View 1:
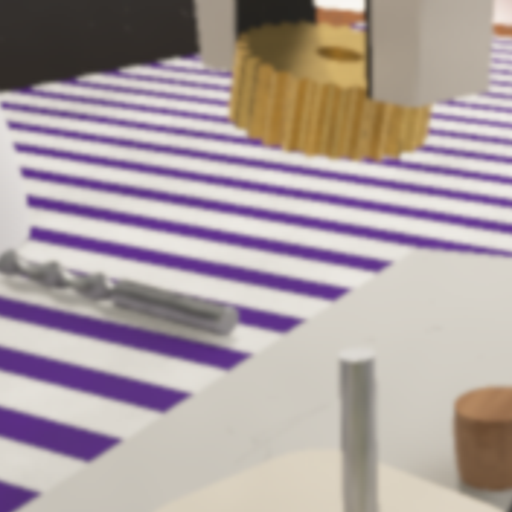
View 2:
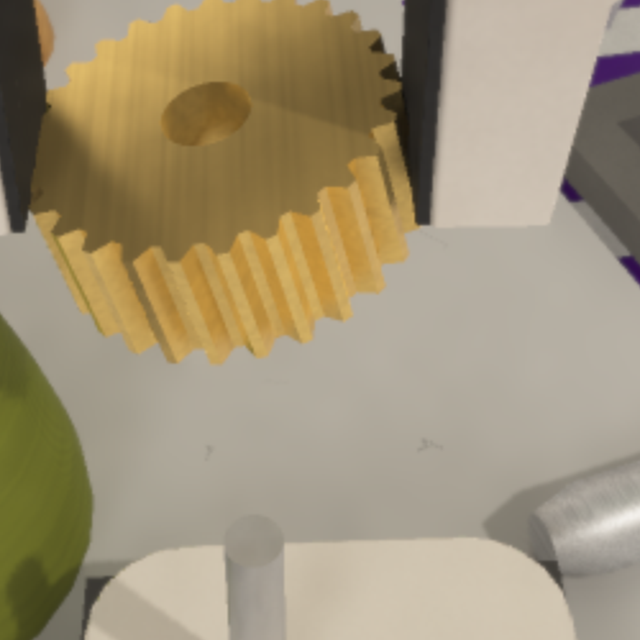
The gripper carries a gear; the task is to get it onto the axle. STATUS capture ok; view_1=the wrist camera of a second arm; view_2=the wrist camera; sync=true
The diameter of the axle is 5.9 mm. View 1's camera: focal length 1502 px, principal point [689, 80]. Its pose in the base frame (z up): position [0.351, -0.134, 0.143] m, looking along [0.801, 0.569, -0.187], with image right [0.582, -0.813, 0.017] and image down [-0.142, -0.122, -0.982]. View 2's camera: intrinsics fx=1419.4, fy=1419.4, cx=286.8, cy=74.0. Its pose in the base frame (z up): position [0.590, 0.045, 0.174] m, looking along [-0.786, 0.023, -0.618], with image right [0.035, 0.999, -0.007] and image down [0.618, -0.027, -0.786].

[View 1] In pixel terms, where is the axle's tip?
[356, 354]
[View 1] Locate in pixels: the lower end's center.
[329, 123]
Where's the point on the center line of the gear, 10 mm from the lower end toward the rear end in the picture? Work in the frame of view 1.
[338, 63]
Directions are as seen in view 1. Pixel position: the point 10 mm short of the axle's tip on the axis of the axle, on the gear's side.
[355, 295]
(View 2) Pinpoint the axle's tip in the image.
[253, 540]
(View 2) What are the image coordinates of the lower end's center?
[242, 215]
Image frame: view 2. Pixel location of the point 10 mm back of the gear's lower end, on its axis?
[211, 127]
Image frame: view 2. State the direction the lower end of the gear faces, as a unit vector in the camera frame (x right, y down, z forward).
[0.23, 0.75, 0.63]
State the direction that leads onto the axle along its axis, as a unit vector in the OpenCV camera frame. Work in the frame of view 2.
[0.01, 0.79, 0.62]
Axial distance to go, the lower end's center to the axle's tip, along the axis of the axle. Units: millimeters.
39.4 mm
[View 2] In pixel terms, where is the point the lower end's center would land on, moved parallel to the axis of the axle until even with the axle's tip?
[252, 501]
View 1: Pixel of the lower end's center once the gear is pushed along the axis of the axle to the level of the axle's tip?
[336, 362]
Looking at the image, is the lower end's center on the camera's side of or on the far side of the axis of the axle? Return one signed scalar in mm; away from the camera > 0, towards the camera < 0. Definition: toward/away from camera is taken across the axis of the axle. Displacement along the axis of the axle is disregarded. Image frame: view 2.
4.4
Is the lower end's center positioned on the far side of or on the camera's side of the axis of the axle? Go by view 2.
Far side
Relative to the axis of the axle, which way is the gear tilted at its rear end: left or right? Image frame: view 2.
Left
